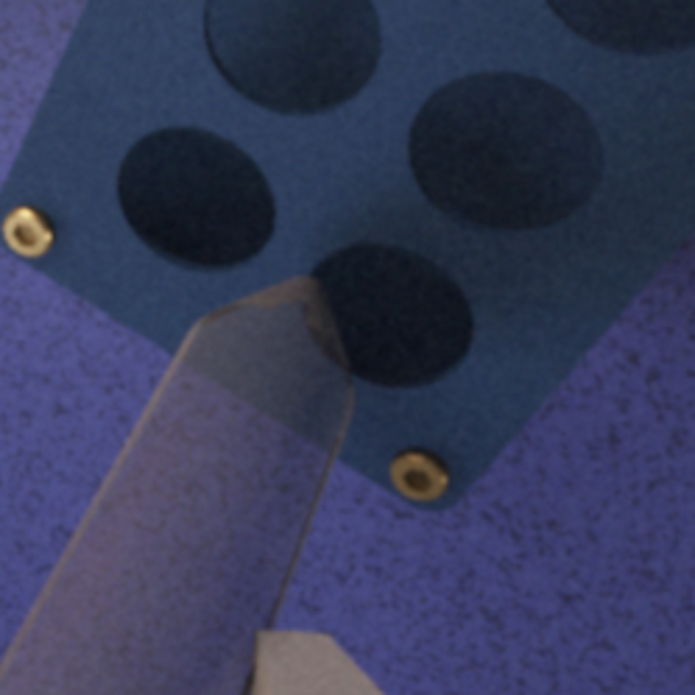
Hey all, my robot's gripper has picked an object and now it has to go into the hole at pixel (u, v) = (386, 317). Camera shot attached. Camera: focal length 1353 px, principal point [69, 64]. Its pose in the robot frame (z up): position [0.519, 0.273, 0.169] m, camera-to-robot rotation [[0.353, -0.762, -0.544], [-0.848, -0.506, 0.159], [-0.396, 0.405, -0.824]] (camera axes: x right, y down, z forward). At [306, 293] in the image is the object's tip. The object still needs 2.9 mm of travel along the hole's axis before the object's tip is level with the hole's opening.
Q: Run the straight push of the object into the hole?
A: No. Shift the object 8.9 mm right and 0.8 mm to the far side. Then push it straight in.

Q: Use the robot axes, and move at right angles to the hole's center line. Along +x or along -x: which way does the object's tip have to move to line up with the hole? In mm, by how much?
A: 0.7 mm +x

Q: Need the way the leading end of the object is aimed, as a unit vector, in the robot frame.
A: [0.00, 0.00, -1.00]

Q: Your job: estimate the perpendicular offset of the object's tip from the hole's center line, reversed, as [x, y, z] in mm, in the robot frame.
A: [0.7, -8.9, 0.0]
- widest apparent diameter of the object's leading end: 42 px
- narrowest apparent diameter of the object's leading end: 32 px
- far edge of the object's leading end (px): [300, 308]
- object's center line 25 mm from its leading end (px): [239, 436]
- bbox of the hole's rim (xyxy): [302, 243, 473, 388]
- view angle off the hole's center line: 36.3°
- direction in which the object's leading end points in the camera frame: [0.40, -0.40, 0.82]
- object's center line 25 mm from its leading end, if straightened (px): [239, 436]
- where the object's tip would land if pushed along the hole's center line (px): [312, 279]
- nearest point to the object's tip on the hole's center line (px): [380, 332]
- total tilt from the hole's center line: 0.0°
